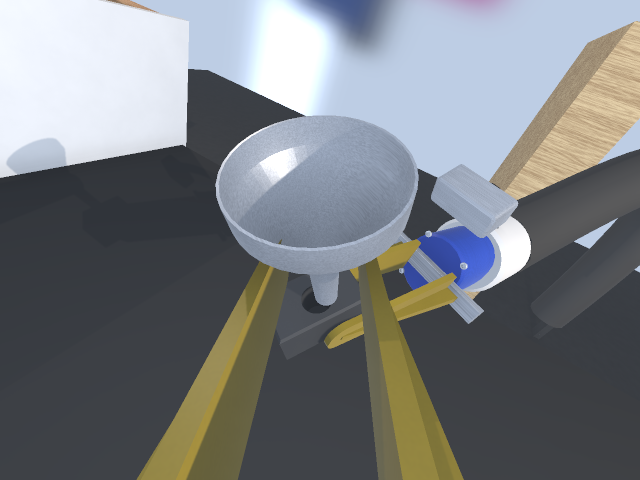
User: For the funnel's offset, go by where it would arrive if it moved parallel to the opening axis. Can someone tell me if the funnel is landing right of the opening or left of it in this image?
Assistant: It's landing right of it.
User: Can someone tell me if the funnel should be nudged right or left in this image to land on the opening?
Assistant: It should be nudged left.
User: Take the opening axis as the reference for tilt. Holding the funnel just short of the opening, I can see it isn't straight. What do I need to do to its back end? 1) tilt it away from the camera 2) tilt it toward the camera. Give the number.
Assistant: 1
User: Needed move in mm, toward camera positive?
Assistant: -1 mm
